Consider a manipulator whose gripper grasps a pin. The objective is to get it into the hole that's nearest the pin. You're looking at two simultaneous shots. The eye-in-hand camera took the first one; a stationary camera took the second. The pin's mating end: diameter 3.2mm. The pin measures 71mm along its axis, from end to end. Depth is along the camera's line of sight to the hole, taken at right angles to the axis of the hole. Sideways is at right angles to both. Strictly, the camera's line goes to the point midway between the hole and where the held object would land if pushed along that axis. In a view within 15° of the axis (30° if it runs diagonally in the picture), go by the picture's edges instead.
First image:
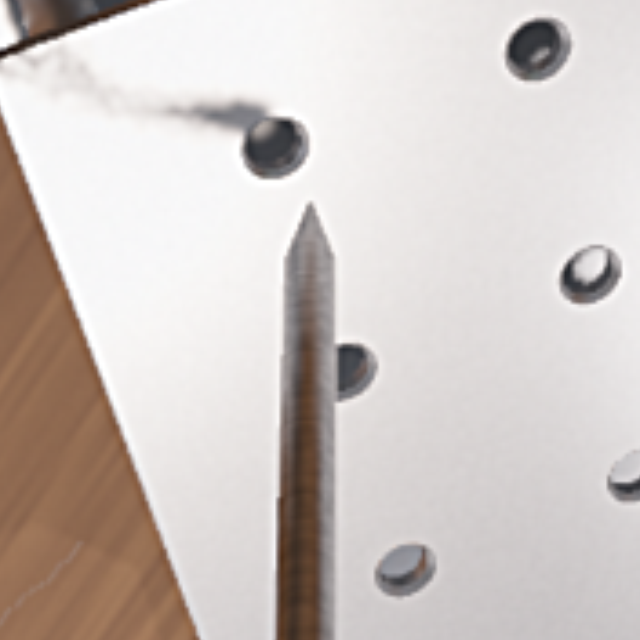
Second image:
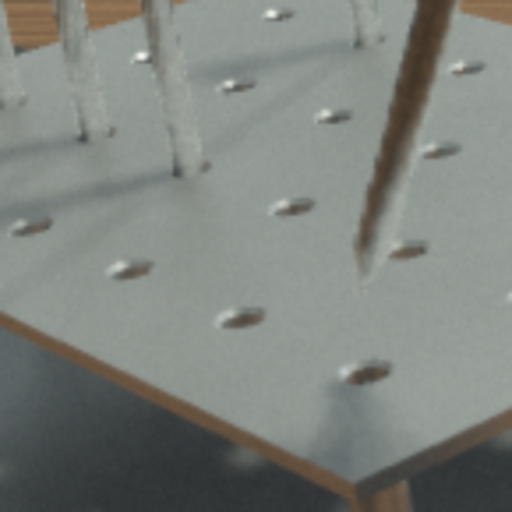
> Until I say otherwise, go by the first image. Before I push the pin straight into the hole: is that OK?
No. Tilt the pin's tail end 21° right and 9° to the near side, pivoting on its tip. Shift the pin 0.7 mm to the near side. Then push it straight in.
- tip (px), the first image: (310, 203)
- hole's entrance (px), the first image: (275, 148)
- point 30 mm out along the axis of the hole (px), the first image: (423, 408)
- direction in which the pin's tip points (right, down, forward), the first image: [0.01, -0.66, 0.76]
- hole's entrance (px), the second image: (365, 371)
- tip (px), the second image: (358, 295)
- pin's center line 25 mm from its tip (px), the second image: (431, 26)
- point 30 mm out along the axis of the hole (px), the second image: (309, 26)
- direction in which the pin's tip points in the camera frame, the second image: [-0.30, 0.82, 0.48]
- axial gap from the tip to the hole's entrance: 6.6 mm
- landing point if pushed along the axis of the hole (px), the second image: (369, 367)
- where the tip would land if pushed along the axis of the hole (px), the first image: (282, 155)
